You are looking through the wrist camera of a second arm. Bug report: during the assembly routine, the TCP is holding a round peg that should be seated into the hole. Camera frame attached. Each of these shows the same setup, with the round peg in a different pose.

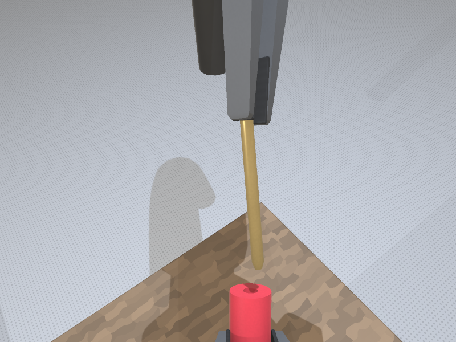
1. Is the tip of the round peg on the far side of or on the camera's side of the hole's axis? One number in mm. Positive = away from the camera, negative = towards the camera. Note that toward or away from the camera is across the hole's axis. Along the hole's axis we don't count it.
-1.9
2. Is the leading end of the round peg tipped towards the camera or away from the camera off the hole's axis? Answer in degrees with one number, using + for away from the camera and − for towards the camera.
7
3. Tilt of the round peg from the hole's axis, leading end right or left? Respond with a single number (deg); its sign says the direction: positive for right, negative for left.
5
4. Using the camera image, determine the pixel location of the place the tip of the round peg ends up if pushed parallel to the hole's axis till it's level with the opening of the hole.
(258, 292)
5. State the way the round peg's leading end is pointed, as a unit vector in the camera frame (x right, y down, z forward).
[0.09, 0.99, 0.15]

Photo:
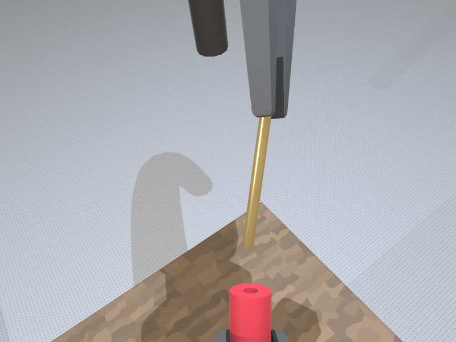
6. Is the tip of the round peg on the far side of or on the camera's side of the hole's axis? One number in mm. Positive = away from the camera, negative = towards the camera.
9.8
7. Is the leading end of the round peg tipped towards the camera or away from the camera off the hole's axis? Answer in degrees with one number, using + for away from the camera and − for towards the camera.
2
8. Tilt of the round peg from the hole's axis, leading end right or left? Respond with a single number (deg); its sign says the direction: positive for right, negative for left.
-8
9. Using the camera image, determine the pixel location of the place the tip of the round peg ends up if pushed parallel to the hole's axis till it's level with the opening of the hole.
(247, 281)
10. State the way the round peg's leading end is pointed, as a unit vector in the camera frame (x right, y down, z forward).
[-0.13, 0.99, 0.07]

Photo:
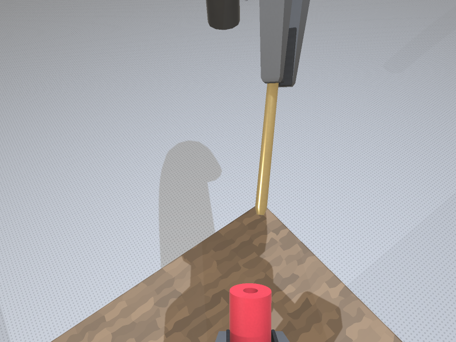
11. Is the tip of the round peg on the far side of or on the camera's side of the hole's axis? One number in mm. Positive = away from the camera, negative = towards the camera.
6.1
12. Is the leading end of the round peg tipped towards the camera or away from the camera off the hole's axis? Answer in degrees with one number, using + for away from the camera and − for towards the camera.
-10
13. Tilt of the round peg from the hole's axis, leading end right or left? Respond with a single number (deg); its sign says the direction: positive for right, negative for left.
-5
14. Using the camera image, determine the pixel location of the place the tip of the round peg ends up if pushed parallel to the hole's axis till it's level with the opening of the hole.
(260, 285)
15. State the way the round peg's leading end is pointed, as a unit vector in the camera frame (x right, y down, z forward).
[-0.11, 0.98, -0.14]

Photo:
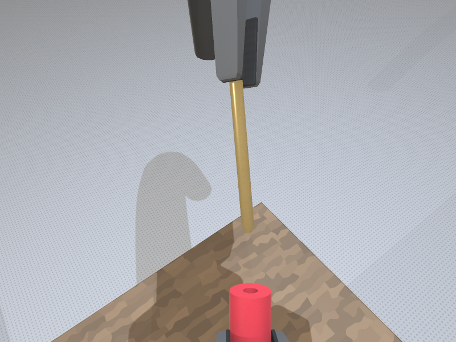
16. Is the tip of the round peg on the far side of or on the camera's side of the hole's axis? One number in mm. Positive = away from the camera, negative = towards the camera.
-0.9
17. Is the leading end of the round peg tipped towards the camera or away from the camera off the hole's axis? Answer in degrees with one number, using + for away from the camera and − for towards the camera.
8
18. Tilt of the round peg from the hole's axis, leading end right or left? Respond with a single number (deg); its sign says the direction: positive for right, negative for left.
5
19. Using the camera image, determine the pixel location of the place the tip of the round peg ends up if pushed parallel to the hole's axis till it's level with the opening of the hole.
(248, 291)
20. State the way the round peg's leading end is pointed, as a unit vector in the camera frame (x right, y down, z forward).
[0.09, 0.98, 0.16]

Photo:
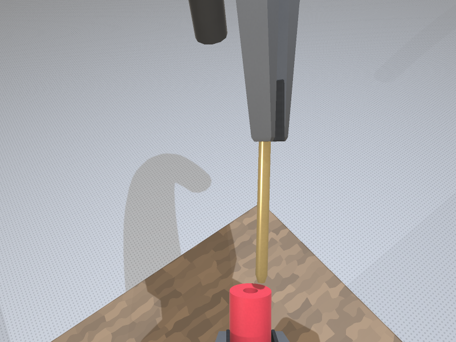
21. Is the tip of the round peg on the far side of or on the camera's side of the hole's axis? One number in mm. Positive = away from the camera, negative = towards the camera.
1.3
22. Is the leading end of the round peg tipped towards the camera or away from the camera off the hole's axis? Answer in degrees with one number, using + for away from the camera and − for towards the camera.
-4
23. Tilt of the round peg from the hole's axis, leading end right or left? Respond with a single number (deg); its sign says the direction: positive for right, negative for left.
-1
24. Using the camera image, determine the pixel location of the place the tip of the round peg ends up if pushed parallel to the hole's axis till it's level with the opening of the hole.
(261, 289)
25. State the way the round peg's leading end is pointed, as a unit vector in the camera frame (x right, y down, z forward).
[-0.03, 1.00, -0.04]

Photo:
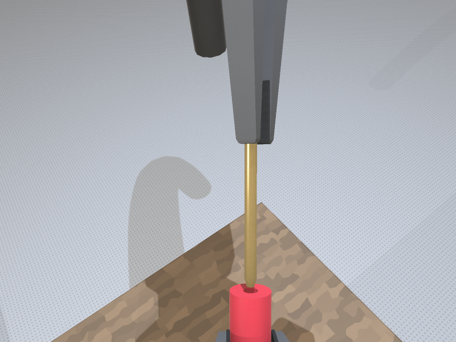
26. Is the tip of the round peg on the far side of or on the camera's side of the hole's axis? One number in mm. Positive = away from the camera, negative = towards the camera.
0.0
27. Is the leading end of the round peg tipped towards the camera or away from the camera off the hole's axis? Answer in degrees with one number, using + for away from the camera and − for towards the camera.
0
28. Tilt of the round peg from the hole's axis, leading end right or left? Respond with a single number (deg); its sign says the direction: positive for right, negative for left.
0
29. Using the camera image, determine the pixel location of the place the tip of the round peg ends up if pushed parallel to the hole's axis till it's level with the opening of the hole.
(250, 290)
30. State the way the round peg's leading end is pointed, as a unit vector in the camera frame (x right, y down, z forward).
[0.00, 1.00, 0.03]

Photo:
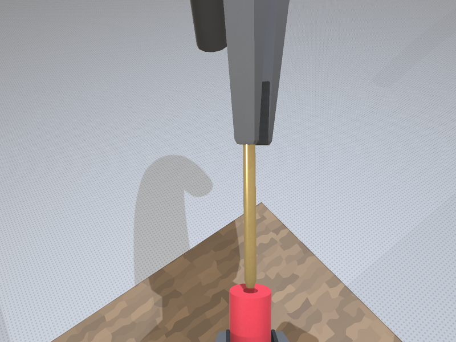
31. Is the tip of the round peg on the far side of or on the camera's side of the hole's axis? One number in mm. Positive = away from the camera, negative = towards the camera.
0.0
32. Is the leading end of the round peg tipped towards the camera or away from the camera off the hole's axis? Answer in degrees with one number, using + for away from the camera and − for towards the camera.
0
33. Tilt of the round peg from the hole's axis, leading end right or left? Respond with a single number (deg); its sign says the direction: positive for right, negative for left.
1
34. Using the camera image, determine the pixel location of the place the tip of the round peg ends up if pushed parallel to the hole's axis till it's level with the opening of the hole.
(250, 290)
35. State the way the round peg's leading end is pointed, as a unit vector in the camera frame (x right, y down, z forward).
[0.01, 1.00, 0.02]
